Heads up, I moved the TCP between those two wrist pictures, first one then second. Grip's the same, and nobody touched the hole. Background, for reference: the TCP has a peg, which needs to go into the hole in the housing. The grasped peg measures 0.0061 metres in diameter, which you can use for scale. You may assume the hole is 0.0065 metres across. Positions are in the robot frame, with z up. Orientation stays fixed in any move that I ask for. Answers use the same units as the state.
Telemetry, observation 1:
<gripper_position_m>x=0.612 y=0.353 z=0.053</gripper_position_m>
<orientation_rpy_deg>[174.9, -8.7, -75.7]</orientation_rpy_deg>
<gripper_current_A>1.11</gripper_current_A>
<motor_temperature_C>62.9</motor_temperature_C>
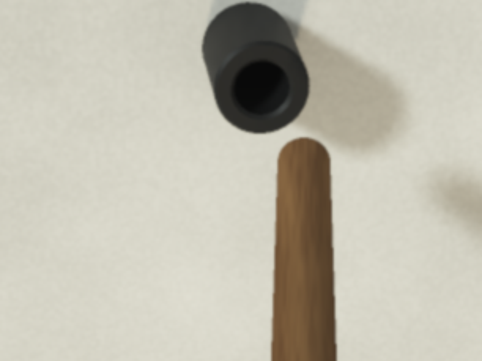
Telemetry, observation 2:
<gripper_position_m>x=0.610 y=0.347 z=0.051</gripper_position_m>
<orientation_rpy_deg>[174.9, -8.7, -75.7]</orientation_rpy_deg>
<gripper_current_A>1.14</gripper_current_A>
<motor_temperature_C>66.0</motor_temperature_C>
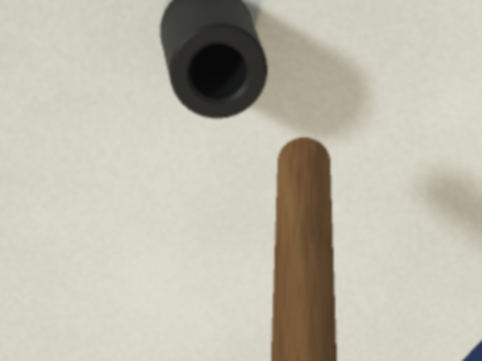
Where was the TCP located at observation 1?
x=0.612 y=0.353 z=0.053

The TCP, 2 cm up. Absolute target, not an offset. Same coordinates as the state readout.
x=0.610 y=0.347 z=0.071
